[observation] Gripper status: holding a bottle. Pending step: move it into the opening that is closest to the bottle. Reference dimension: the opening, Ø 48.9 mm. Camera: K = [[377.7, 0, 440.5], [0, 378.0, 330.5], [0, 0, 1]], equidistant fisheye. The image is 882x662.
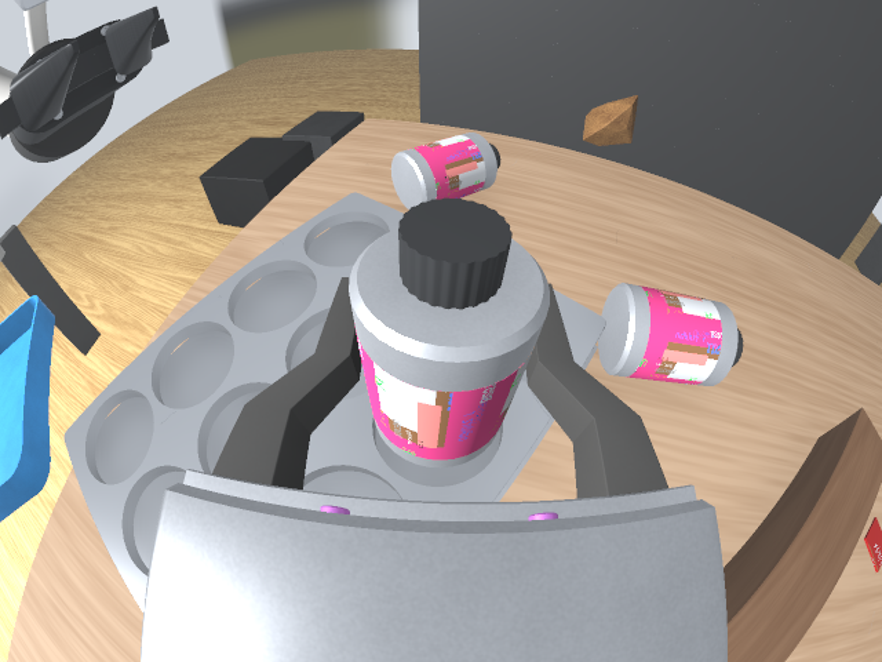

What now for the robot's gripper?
Swing the bottle's upper end 3° to the left and 3° toward the viewer, pivoting on its bottom. Move the bottle 2.0 mm toward the viewer. Then slide it straight in.

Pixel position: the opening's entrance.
(437, 423)

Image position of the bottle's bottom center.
(437, 409)

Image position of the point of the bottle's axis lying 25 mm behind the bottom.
(441, 370)

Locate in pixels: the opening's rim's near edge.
(437, 486)

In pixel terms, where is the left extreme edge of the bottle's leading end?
(379, 407)

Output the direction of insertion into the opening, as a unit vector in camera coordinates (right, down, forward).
[-0.01, 0.60, 0.80]

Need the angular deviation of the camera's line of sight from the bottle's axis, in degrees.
28

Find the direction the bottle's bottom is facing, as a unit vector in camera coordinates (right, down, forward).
[-0.05, 0.63, 0.77]

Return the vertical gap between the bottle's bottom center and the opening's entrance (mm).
8.2

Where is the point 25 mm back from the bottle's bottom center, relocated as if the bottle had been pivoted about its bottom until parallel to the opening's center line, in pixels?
(437, 373)

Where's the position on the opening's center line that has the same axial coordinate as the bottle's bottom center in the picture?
(437, 414)

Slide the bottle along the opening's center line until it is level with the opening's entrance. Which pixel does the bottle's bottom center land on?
(437, 418)
